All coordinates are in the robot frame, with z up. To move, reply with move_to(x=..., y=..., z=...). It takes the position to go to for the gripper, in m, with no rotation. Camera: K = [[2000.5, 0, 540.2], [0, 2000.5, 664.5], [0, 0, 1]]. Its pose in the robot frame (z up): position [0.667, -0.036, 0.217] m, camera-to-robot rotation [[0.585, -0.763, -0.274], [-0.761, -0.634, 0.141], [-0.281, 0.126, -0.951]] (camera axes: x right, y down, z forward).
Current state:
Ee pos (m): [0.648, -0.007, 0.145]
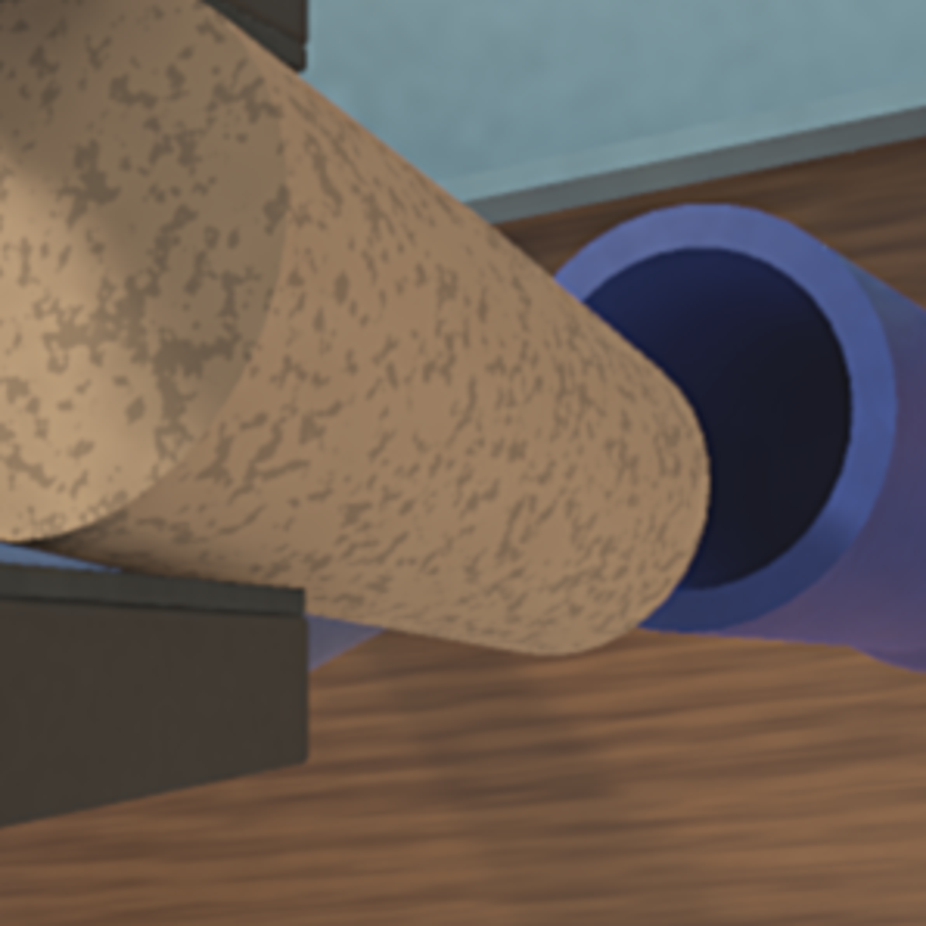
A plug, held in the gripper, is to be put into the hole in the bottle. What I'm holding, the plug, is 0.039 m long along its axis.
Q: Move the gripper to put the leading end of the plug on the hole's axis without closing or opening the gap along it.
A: move_to(x=0.654, y=-0.006, z=0.145)
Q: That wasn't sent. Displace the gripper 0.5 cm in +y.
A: move_to(x=0.648, y=-0.002, z=0.145)
